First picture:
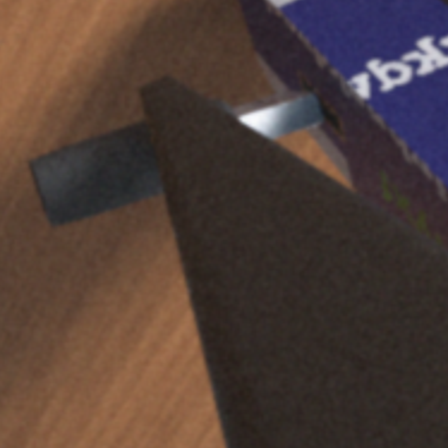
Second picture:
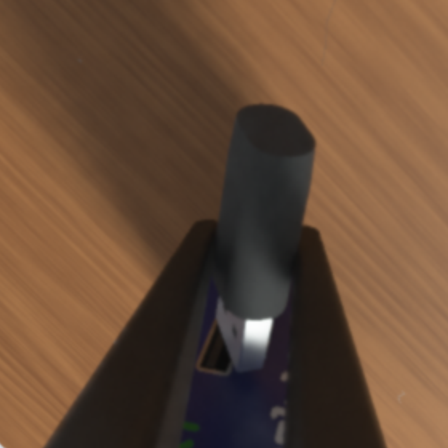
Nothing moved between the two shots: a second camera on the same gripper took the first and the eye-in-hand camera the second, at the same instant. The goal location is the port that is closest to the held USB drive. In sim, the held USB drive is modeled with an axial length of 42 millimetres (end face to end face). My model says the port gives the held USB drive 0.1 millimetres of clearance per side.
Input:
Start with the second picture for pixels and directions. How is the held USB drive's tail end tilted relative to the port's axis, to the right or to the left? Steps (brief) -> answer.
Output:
Tip at (238, 342)
30 mm back along its center line: (263, 196)
If it were straight, that would be at (237, 188)
The difference has a component of 25.8 px to the right
At about 6.71 px/mm, that's 25.8 / 6.71 = 3.8 mm
Its tail end leans asin(3.8 / 30) = 7° that way, so its tip points to the left
Answer: Right
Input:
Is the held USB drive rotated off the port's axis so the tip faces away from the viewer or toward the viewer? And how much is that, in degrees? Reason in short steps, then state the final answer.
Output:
If it were straight, the held USB drive would be seen about 46° from end-on
It's seen about 43° from end-on
Its tail end leans 46 - 43 = 3° toward the viewer, so its tip points away from the viewer
Answer: 3° away
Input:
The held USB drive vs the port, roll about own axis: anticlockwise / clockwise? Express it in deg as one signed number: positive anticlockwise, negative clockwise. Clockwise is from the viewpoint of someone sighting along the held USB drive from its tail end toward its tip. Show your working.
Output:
Across its tip, its midline runs from (225, 344) to (251, 339)
Matched to the port, that would run from (225, 338) to (251, 346)
So it's rolled about 34° anticlockwise
Answer: 34
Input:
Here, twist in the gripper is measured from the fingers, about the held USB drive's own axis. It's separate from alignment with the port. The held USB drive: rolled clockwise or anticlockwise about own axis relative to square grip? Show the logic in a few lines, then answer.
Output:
Across its tip, its midline runs from (225, 344) to (251, 339)
Square in the fingers, that would run from (225, 339) to (251, 344)
So it's rolled about 24° anticlockwise
Answer: Anticlockwise
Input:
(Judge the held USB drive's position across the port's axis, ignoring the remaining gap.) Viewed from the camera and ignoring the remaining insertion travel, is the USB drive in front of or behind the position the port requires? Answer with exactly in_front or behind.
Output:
in_front
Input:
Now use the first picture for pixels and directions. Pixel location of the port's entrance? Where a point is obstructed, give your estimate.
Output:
(321, 105)
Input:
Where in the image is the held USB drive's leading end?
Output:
(304, 105)
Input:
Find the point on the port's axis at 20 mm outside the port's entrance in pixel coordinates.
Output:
(199, 158)
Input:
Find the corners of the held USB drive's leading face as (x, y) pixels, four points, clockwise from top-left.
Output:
(285, 90), (315, 92), (326, 122), (295, 117)
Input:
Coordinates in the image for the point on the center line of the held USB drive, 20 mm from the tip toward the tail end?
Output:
(178, 147)
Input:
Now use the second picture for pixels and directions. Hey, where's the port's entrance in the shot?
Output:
(223, 343)
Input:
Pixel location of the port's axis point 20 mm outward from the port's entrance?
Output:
(221, 247)
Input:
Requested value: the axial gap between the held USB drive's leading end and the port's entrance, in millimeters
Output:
3.0
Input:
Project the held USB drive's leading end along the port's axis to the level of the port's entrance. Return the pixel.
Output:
(238, 355)
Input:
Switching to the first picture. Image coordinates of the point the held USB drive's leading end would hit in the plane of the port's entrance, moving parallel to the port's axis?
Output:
(323, 97)
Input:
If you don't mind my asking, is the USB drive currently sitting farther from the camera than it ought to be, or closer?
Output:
closer
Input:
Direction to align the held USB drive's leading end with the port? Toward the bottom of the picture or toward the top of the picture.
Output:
Down
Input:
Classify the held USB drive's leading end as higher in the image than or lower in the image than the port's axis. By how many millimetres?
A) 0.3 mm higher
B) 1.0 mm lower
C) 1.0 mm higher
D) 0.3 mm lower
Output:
C
